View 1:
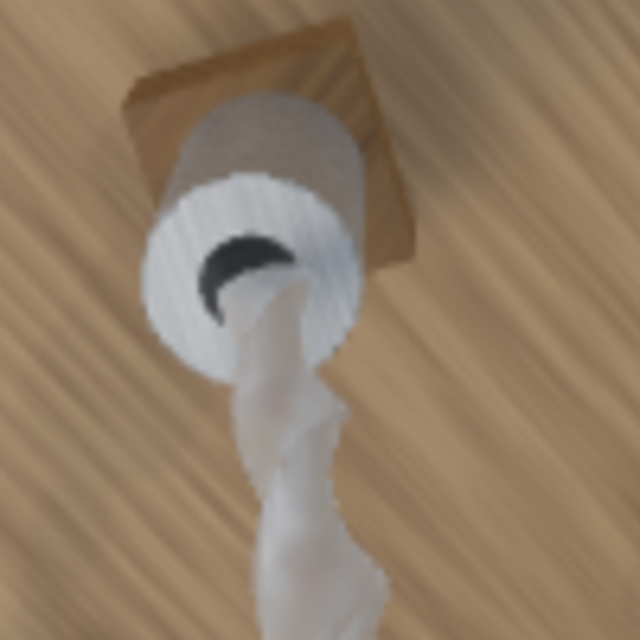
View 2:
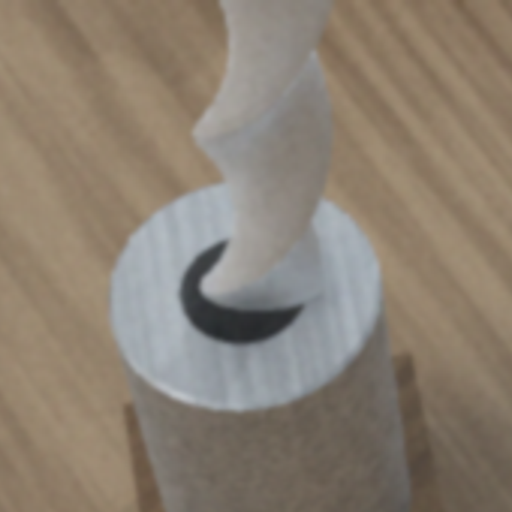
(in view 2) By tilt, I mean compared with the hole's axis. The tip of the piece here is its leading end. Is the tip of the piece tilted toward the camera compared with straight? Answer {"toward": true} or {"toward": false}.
{"toward": false}
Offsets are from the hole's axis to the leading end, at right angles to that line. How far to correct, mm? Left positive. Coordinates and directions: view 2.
1.6 mm
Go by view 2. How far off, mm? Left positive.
-1.6 mm
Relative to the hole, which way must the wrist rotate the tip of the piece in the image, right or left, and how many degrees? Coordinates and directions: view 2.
Right, 4.9 degrees
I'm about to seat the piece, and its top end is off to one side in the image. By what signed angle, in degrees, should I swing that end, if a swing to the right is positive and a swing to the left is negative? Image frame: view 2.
-4.9°
